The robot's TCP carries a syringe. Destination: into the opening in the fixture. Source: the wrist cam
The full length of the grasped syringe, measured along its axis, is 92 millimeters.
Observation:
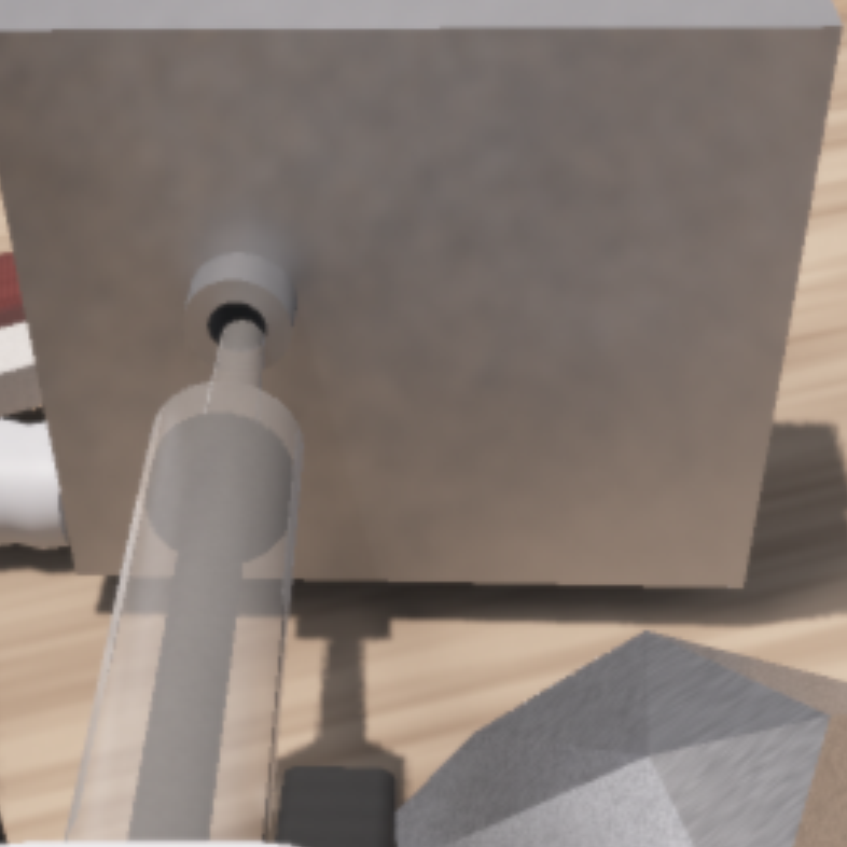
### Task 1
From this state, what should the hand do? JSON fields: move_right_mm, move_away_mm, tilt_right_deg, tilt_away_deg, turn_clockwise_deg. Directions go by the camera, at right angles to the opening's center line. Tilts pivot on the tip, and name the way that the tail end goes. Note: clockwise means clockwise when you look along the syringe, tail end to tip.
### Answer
{"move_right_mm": -0.8, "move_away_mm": -1.0, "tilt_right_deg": -2, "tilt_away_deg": 2, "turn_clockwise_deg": 0}
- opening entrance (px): (237, 327)
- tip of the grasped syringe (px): (243, 339)
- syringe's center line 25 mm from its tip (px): (221, 481)
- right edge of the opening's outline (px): (266, 334)
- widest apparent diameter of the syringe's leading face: 43 px
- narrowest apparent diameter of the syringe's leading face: 36 px
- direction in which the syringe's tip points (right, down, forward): [0.02, -0.65, 0.76]
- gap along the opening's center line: 0 mm
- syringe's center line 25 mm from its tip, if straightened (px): (212, 486)
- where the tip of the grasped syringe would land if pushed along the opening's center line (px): (243, 337)
